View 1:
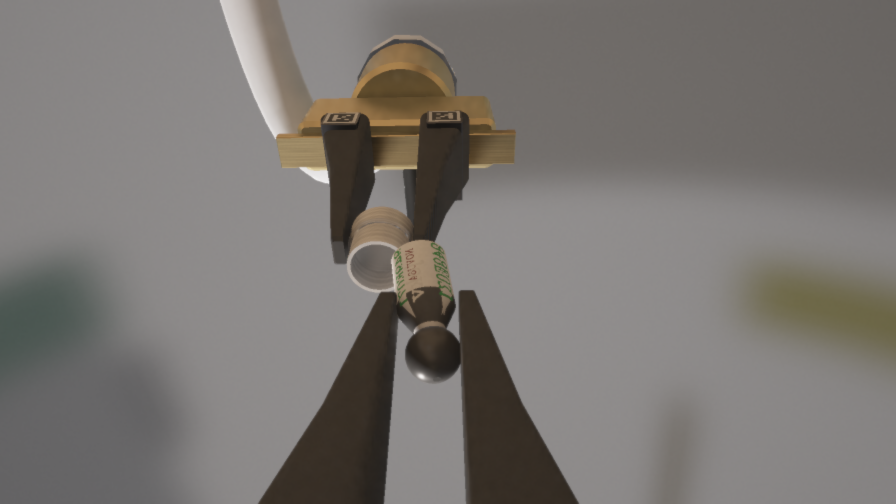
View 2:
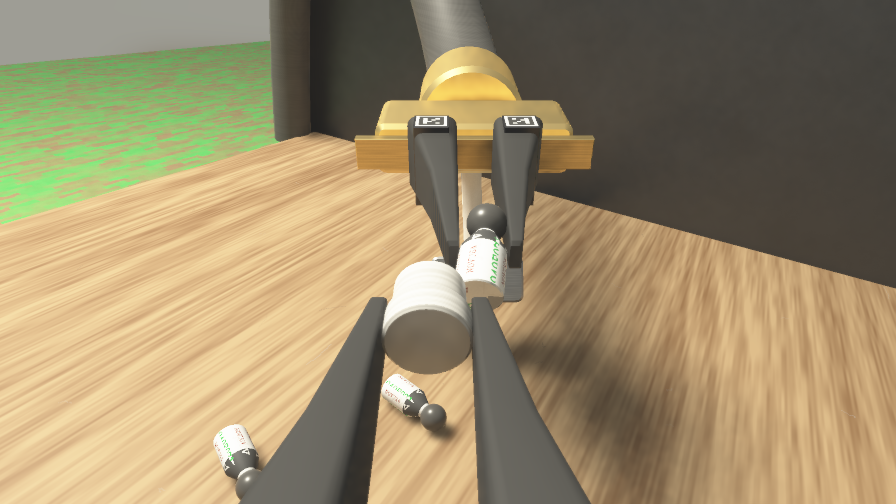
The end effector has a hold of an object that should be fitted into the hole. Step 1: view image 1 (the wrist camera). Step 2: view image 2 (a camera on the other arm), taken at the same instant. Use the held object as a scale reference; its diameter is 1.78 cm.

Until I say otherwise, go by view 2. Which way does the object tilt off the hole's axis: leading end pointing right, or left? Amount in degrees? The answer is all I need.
8° left

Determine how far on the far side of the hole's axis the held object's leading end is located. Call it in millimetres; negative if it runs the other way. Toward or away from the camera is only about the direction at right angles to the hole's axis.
12.6

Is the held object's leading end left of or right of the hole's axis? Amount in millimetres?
15.4 mm right

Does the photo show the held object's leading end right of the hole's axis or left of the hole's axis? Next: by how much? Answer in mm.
15.4 mm right

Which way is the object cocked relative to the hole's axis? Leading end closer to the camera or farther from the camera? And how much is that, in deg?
14° farther

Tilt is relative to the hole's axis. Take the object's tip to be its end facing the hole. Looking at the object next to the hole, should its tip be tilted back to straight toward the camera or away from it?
Its tip should be tilted back toward the camera.
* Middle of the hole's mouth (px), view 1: (377, 267)
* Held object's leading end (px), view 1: (418, 258)
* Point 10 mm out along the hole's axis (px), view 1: (375, 284)
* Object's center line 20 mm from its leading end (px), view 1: (426, 306)
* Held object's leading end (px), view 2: (477, 296)
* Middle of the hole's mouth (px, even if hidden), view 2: (430, 290)
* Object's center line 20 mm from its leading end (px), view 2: (482, 255)
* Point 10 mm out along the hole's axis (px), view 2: (430, 272)
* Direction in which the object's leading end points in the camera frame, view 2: [-0.13, 0.71, -0.69]
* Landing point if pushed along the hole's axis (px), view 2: (479, 322)
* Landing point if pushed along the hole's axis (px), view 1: (420, 237)
